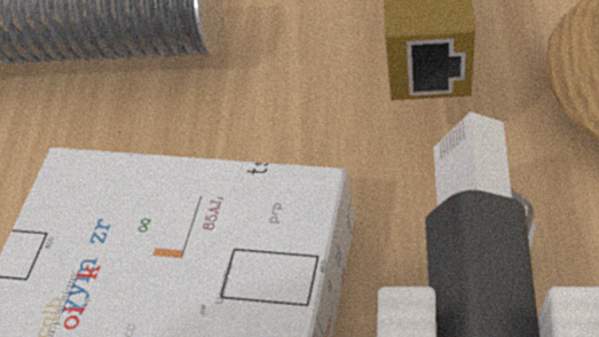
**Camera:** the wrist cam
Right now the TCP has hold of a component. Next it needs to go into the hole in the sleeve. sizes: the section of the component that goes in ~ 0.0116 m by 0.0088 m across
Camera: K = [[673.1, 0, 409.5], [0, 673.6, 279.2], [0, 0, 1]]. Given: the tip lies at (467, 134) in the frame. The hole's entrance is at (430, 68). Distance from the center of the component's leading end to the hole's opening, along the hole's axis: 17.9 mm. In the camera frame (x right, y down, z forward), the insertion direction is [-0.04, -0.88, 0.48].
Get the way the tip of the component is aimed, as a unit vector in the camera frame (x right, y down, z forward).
[-0.04, -0.93, 0.37]
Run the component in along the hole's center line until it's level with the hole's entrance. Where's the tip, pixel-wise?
(459, 58)
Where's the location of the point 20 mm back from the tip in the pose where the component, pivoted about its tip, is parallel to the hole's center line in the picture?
(477, 232)
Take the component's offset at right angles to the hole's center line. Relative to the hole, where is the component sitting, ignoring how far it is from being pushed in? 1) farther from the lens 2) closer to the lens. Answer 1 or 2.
2
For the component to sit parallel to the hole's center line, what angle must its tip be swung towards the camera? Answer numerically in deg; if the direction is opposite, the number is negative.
-7.0
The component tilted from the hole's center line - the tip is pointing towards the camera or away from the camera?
Towards
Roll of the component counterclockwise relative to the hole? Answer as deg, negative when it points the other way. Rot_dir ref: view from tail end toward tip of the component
-31.2
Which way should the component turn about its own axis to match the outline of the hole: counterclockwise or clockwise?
Counterclockwise
